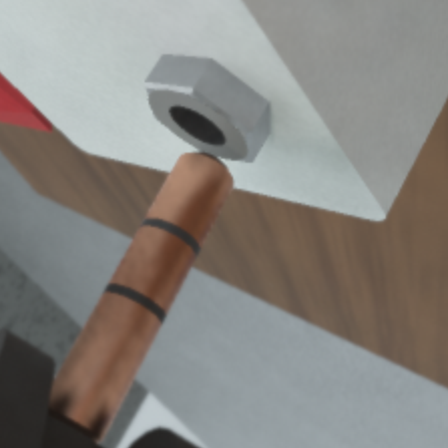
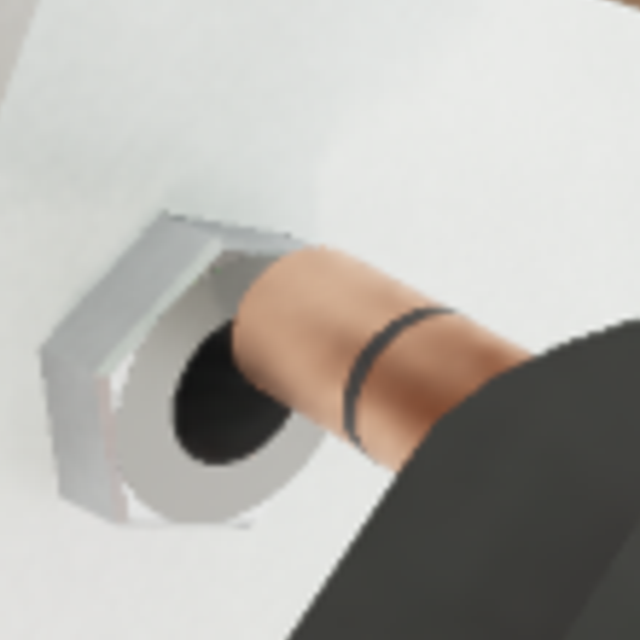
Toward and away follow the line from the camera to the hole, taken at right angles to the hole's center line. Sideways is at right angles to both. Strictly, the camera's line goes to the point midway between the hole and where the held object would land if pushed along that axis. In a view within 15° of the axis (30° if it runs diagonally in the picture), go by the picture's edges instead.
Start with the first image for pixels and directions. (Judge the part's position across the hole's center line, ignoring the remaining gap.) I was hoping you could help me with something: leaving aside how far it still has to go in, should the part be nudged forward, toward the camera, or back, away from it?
forward
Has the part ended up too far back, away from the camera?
Yes
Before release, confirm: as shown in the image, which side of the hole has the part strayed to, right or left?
Right
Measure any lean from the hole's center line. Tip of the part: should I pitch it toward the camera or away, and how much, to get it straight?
Toward, 8°
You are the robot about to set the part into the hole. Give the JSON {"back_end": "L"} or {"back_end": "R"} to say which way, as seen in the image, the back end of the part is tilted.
{"back_end": "R"}
